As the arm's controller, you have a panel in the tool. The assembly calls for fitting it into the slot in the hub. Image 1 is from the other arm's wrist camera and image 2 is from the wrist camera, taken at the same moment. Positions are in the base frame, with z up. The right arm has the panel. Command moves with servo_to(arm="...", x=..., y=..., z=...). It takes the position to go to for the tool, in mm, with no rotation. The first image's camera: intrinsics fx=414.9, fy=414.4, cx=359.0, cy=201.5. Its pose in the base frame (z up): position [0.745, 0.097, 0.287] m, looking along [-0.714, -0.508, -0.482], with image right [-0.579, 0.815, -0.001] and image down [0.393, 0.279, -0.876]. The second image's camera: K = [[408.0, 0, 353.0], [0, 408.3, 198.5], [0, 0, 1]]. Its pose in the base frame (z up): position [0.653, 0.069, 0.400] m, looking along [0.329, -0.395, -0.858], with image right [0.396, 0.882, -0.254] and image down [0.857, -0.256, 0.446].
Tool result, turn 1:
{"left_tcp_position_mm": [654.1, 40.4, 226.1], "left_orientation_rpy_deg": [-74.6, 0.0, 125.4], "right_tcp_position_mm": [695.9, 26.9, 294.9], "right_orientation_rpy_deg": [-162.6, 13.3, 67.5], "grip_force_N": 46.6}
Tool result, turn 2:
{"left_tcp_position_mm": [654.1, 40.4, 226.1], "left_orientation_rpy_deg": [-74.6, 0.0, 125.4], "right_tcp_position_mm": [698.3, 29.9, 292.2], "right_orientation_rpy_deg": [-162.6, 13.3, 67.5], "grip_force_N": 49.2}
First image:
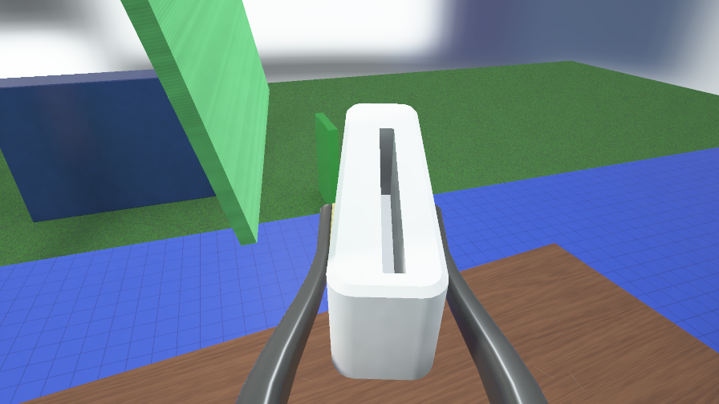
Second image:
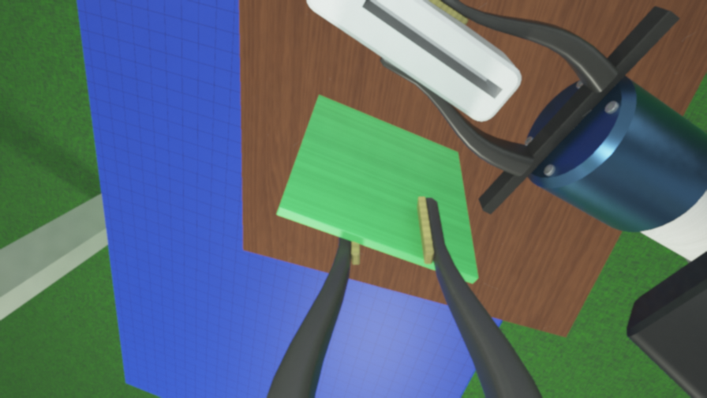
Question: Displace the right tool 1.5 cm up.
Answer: servo_to(arm="right", x=698.3, y=29.9, z=307.2)

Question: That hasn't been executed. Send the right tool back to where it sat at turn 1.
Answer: servo_to(arm="right", x=695.9, y=26.9, z=294.9)
